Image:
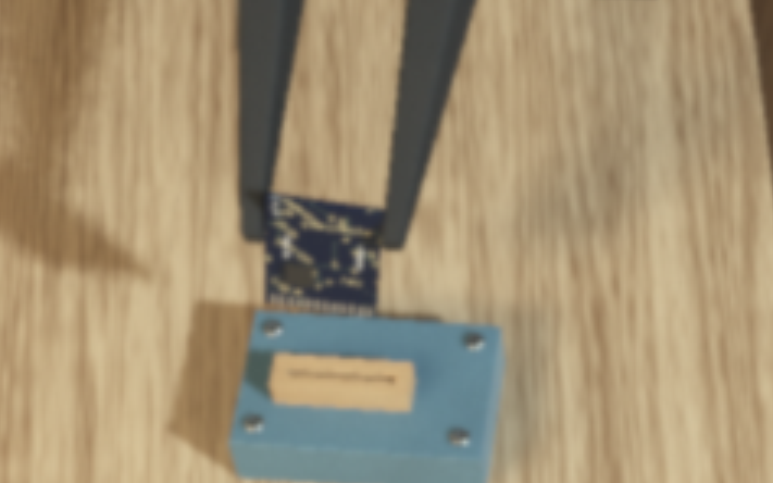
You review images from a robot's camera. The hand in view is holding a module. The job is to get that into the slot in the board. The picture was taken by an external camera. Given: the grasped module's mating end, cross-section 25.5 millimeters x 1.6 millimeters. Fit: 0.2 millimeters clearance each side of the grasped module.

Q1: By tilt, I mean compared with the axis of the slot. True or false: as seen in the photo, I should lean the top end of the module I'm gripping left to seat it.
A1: True
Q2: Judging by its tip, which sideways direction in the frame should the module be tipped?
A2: Right
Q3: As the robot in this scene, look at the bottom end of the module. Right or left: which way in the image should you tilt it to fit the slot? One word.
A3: right
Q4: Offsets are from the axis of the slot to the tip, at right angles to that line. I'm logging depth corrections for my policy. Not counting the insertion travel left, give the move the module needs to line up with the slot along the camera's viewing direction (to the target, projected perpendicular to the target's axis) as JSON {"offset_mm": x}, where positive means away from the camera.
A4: {"offset_mm": 5}
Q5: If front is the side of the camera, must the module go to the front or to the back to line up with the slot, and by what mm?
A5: To the back, 5 mm.
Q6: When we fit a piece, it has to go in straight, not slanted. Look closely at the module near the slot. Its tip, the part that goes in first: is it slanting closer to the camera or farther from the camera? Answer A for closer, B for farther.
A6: B
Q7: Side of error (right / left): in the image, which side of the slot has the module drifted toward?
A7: Left
